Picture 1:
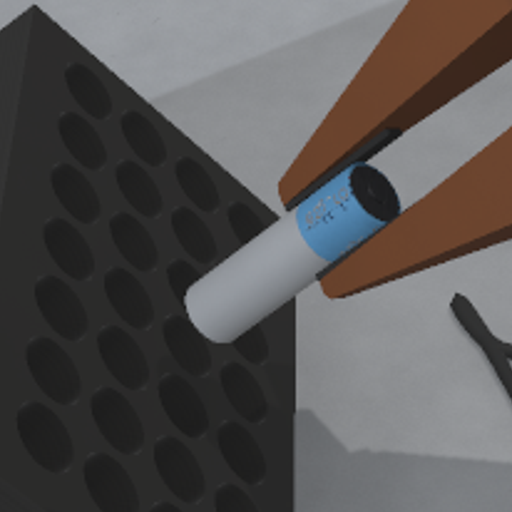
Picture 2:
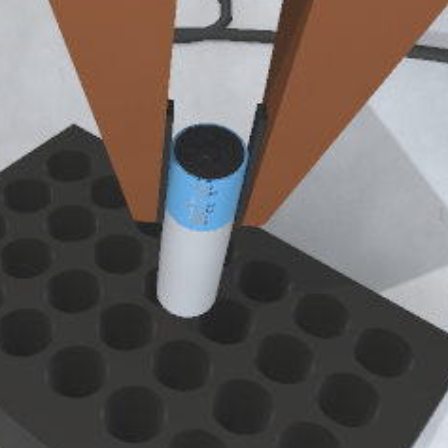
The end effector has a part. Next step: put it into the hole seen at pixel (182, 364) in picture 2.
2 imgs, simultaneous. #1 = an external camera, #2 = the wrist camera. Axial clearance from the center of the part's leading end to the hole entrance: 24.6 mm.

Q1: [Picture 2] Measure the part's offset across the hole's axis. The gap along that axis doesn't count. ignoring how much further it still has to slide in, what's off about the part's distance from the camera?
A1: it's too far
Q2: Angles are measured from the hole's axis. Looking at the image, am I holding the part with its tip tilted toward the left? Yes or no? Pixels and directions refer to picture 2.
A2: Yes
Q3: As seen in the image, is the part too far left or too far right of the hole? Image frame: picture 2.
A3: Too far left
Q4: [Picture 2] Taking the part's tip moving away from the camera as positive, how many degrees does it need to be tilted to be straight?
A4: -10°
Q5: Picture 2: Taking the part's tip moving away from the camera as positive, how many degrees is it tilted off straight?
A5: 10°
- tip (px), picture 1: (211, 313)
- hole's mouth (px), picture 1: (123, 357)
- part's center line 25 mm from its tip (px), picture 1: (271, 269)
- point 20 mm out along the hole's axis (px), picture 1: (177, 322)
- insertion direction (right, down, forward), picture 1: [-0.71, 0.52, 0.48]
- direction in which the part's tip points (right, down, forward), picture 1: [-0.60, 0.52, 0.61]
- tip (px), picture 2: (186, 291)
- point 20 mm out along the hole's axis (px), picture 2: (186, 326)
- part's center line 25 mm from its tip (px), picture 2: (193, 246)
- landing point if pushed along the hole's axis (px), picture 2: (180, 339)
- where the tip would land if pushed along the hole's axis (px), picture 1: (144, 356)
